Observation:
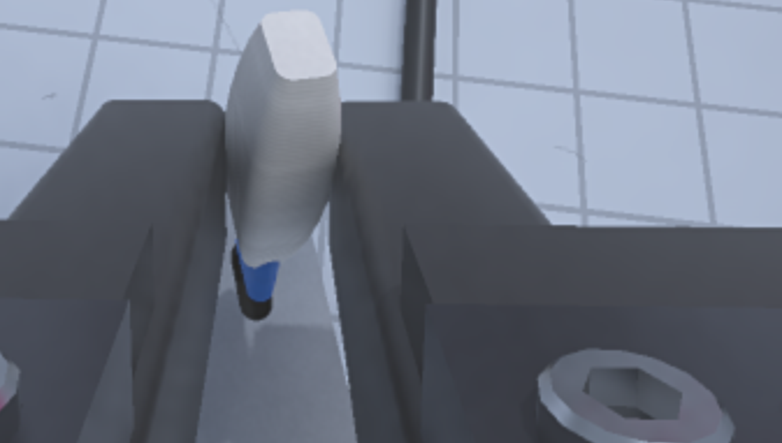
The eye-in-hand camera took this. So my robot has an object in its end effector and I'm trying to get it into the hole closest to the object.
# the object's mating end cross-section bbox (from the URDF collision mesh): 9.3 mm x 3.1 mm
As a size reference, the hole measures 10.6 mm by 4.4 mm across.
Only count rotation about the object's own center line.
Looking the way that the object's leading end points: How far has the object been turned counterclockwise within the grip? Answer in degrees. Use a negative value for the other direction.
+14
